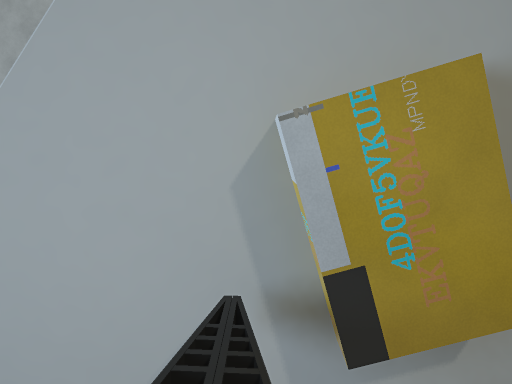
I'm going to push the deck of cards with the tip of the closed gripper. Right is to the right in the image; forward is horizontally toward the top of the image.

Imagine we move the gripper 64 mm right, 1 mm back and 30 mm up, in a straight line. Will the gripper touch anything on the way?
No

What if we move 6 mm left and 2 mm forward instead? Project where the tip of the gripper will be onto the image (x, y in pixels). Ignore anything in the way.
[216, 309]

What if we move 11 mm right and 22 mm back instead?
[260, 365]

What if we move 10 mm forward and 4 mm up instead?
[230, 293]
